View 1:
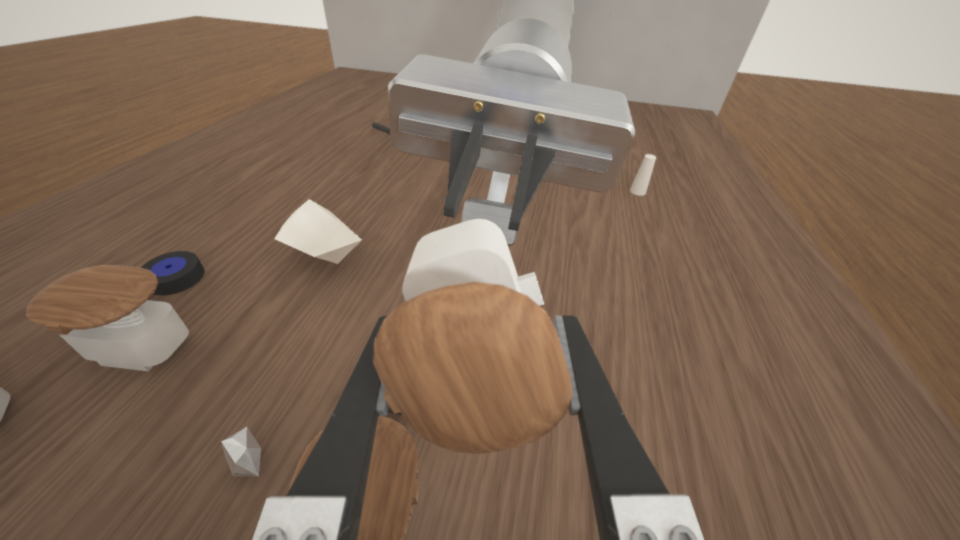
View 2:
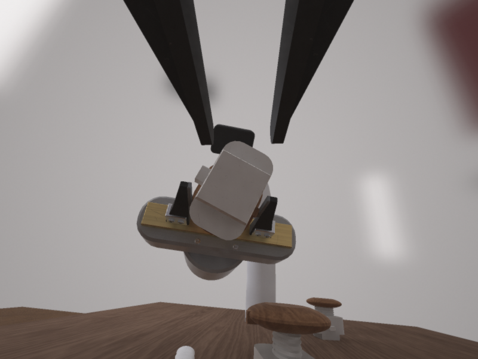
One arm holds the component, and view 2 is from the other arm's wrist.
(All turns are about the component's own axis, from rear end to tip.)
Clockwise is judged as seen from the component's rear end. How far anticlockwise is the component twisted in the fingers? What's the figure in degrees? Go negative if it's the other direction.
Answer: 18.9
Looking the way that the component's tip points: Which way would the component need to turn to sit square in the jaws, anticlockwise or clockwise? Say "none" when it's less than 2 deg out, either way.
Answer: Clockwise
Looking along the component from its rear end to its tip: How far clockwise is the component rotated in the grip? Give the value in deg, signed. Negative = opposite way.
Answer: -18.9
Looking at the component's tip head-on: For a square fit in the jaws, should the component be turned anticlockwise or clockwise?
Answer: Anticlockwise
